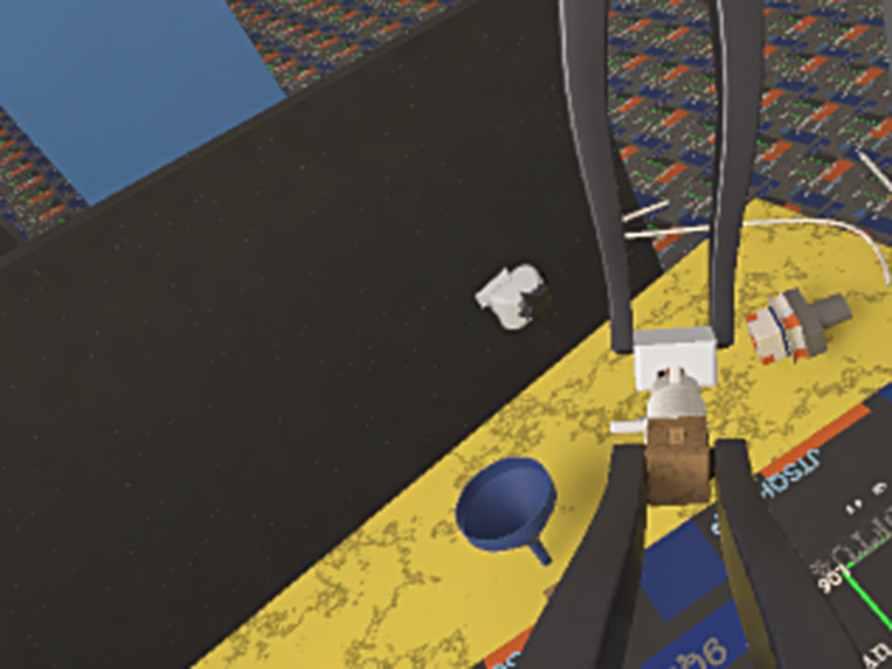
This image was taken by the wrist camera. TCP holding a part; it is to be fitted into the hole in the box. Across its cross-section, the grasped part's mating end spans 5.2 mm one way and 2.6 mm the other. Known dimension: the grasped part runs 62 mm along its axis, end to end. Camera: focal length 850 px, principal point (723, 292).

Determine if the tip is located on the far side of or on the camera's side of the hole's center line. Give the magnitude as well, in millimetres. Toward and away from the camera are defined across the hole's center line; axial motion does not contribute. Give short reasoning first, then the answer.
Tip at (675, 371), hole at (666, 374)
Gap along the axis ≈ 25.9 mm
Pushed straight in, it lands at (666, 339)
Its miss has a component of 33.8 px towards the camera
Scale that way ≈ 3.12 px/mm
Offset = 33.8 / 3.12 = 10.8 mm
Final answer: 10.8 mm to the camera's side
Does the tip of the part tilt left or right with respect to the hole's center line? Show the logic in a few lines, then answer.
Tip at (675, 371)
50 mm back along its center line: (677, 455)
If it were straight, that would be at (698, 455)
The difference has a component of 19.9 px left
At about 4.72 px/mm, that's 19.9 / 4.72 = 4.2 mm
Its rear end leans asin(4.2 / 50) = 5° that way, so its tip points right
Final answer: right
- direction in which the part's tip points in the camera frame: [-0.07, -0.27, 0.96]
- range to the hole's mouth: 25.8 cm
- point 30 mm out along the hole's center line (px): (676, 415)
